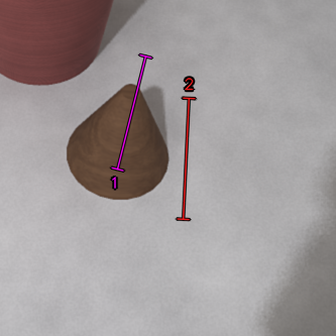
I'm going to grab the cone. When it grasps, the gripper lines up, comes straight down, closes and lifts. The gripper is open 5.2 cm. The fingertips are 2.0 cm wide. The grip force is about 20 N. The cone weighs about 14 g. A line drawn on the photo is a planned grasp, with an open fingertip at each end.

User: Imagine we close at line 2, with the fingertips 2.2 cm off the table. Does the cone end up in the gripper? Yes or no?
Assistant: No
